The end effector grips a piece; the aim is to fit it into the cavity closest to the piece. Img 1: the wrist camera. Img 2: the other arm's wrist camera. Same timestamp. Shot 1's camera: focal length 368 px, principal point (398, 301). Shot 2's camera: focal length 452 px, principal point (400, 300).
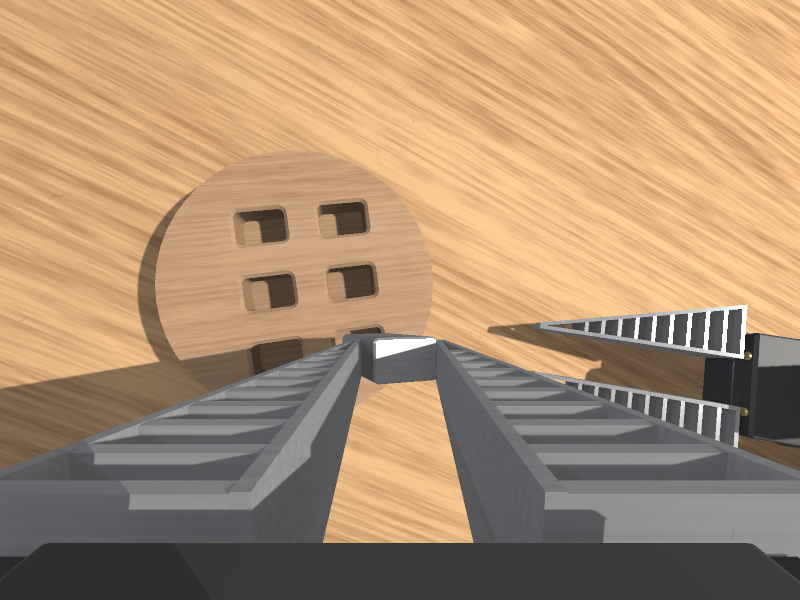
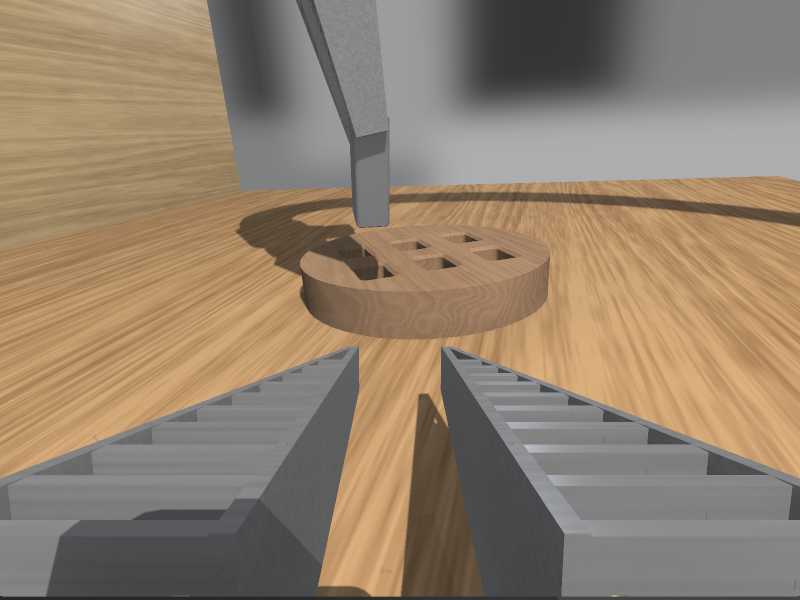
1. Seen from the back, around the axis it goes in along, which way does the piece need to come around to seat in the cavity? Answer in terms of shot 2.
Counterclockwise
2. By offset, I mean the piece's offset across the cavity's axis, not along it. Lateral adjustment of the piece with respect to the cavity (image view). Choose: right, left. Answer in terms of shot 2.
Left
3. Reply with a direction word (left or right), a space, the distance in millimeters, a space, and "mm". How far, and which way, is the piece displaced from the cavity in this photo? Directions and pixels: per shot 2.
right 0.9 mm
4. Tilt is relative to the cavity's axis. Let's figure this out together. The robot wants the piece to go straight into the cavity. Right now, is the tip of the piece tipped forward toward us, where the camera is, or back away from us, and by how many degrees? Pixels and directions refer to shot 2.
Back away from us, 11 degrees.
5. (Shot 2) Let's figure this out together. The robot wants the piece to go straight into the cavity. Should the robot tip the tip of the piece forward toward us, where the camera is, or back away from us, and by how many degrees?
Forward toward us, 11 degrees.
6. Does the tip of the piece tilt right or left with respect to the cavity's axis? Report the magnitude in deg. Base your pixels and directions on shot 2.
Left, 3°
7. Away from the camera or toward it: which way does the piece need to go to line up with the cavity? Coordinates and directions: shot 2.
away
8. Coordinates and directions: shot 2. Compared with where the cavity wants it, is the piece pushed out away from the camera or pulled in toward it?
Pulled in
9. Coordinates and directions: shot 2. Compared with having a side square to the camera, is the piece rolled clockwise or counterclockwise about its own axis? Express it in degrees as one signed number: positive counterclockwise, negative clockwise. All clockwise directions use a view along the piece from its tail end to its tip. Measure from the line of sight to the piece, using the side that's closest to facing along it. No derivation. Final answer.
7
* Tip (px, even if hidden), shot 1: (367, 350)
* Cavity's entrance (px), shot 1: (359, 345)
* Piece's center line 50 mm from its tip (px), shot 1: (401, 358)
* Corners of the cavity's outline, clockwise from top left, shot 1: (333, 333), (380, 326), (385, 357), (338, 365)
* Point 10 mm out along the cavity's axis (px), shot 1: (360, 347)
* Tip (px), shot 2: (370, 218)
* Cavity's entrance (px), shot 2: (373, 270)
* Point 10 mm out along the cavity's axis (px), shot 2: (371, 254)
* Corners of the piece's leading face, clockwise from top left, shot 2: (353, 210), (381, 209), (388, 226), (358, 228)
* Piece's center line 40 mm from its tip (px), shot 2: (368, 145)
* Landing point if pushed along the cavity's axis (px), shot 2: (374, 271)
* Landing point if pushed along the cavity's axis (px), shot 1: (363, 344)
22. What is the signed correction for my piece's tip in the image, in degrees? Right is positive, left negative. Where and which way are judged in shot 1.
12°
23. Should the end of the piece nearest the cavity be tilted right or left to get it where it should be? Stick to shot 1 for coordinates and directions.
right
